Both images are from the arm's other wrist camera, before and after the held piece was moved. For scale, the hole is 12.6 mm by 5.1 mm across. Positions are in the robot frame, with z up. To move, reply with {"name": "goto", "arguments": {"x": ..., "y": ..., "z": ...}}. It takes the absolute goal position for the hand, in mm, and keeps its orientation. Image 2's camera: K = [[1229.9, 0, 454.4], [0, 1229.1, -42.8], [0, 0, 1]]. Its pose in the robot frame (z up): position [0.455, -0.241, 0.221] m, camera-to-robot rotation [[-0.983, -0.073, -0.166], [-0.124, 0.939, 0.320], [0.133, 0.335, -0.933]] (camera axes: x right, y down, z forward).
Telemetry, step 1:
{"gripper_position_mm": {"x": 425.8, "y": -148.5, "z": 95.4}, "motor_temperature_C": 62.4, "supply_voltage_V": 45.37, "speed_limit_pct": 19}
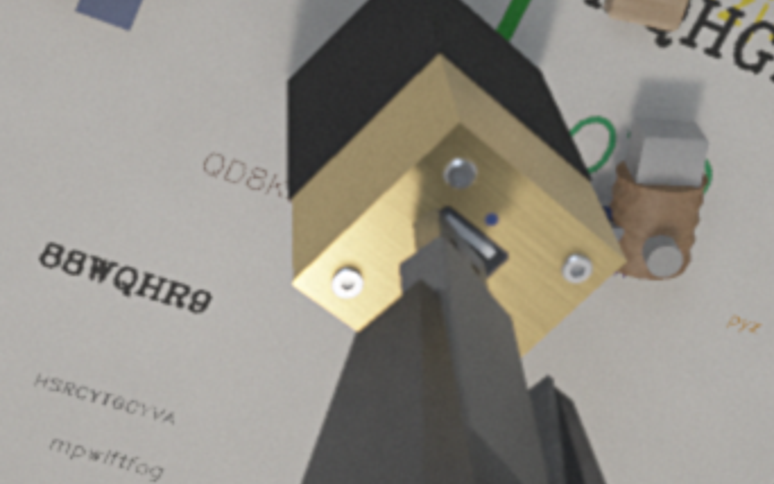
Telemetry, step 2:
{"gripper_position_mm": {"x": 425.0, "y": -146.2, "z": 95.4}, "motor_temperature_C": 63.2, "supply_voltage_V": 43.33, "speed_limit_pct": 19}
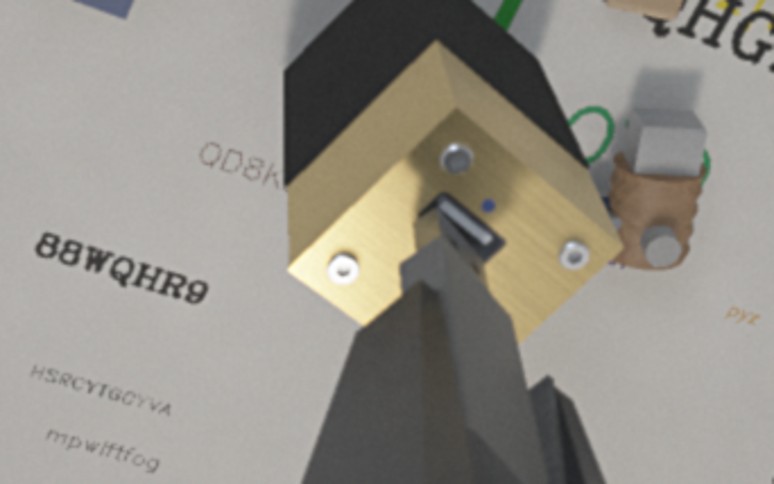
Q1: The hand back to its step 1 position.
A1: {"name": "goto", "arguments": {"x": 425.8, "y": -148.5, "z": 95.4}}

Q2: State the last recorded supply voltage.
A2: 43.33 V
